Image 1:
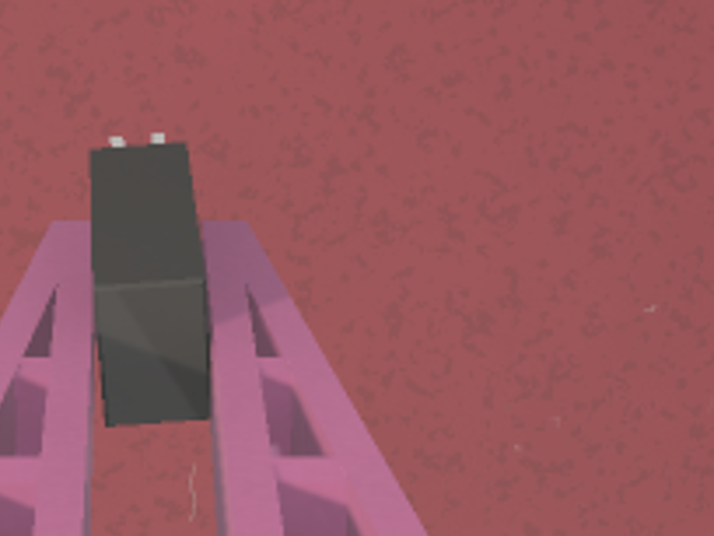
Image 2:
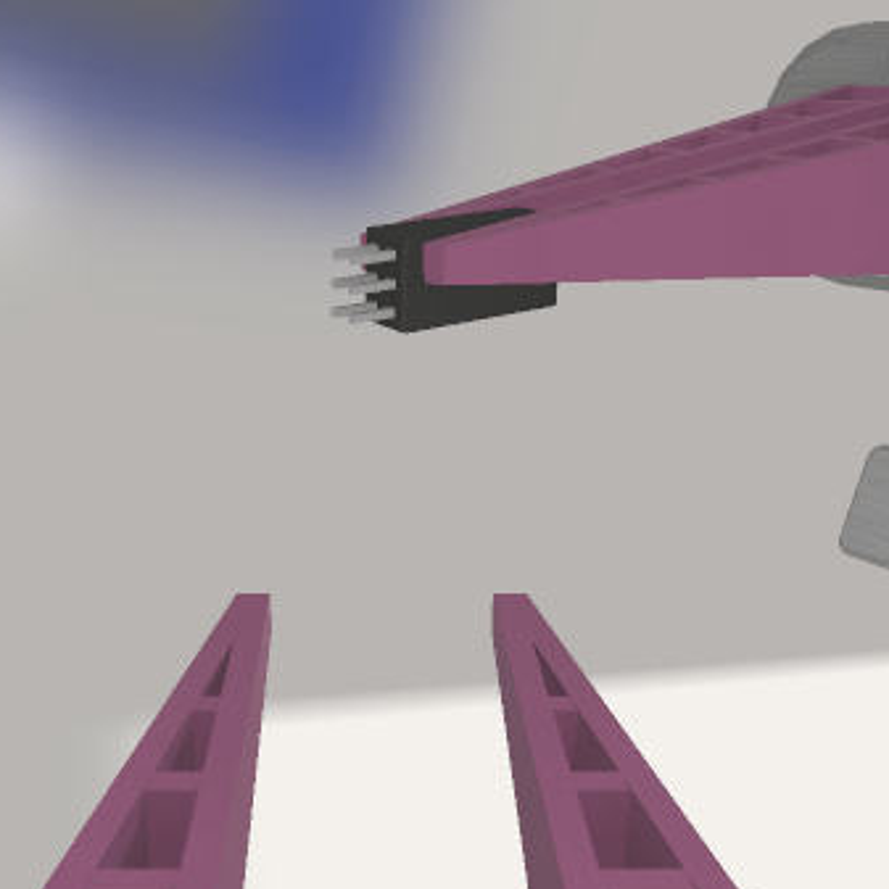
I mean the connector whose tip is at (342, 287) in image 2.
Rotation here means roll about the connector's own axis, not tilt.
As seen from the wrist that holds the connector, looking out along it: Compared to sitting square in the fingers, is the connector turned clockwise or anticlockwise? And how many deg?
anticlockwise, 4 deg
